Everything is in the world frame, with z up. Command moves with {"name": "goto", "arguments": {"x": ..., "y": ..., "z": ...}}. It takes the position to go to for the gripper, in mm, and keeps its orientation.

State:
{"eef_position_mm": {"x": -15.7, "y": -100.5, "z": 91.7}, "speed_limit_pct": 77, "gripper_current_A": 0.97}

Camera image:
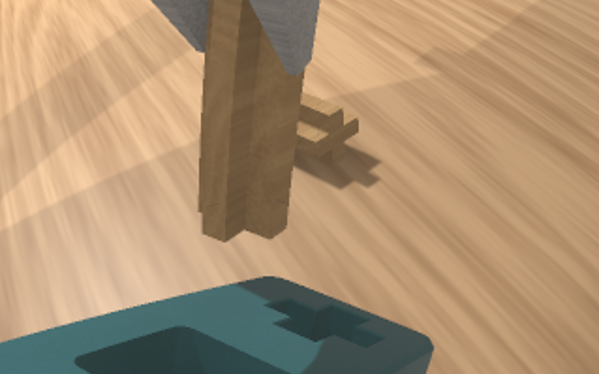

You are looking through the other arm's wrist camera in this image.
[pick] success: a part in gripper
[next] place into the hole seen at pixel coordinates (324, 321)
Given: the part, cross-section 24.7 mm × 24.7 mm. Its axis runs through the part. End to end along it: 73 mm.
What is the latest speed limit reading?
77%
